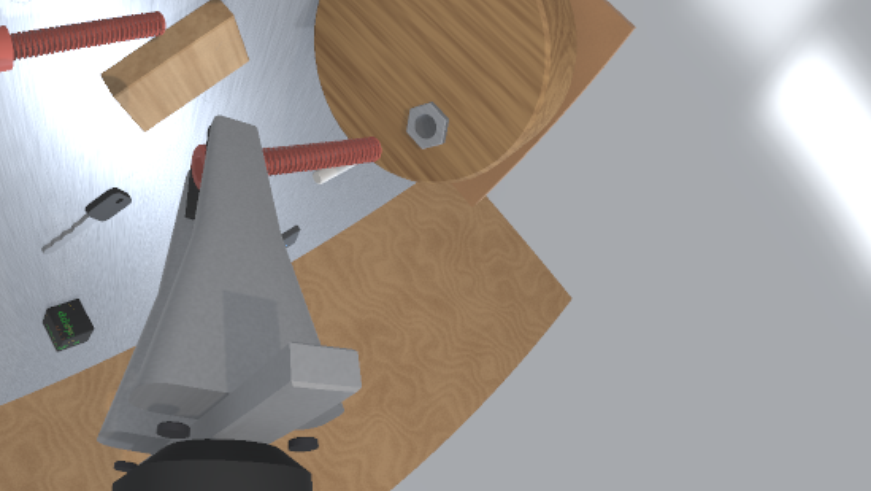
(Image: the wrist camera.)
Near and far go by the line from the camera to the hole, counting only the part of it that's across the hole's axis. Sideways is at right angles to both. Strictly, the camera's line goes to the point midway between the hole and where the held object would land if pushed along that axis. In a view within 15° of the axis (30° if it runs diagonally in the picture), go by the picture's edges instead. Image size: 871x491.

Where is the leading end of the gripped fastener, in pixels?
[373, 149]
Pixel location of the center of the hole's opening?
[425, 126]
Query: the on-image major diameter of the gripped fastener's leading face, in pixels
25
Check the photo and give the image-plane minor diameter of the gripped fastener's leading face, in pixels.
16
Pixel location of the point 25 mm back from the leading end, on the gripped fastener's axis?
[305, 157]
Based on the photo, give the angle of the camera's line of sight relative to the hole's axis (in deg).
32
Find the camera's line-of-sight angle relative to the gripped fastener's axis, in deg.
51
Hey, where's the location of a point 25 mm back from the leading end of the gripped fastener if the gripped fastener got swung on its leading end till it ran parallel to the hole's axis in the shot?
[322, 169]
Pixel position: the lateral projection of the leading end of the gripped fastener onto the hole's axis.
[374, 148]
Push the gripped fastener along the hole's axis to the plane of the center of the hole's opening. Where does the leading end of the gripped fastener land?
[425, 127]
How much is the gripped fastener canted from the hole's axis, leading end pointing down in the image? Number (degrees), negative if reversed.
11
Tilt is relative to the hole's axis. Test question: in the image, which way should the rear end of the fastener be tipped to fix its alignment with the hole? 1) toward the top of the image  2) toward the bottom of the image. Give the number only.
2
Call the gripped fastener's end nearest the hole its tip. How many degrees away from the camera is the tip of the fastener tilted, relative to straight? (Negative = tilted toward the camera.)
-12°
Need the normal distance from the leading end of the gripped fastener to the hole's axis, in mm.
0.4
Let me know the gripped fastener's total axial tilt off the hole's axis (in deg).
17
